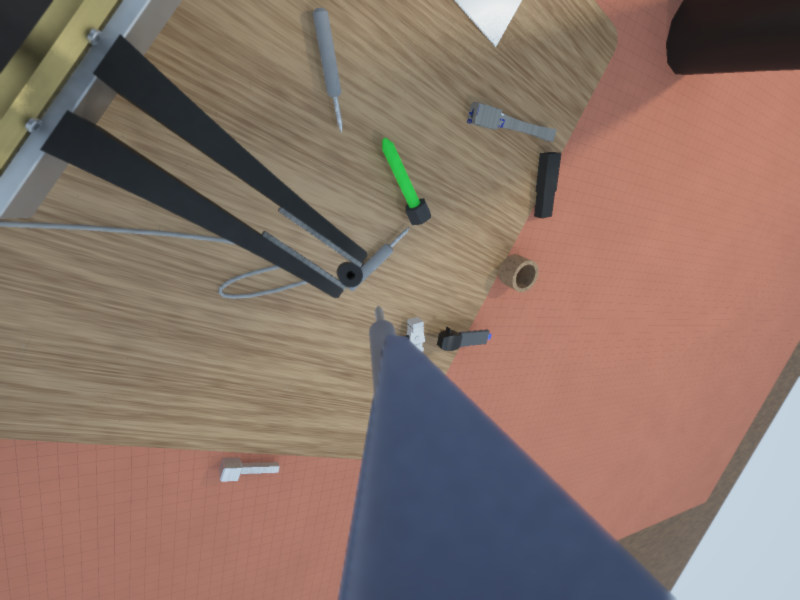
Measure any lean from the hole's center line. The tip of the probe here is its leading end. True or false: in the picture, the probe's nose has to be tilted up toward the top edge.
False

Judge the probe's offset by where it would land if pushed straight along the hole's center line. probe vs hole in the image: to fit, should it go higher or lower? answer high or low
high

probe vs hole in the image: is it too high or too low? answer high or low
low

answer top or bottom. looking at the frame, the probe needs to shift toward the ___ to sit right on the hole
top

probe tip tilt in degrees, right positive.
4.0

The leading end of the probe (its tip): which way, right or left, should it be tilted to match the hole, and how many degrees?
Left, 4.0°

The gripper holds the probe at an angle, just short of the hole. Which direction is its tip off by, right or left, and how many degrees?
Right, 4.0 degrees

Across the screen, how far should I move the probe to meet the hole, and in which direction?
9.9 mm to the left

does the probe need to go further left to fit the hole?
yes

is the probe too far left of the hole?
no
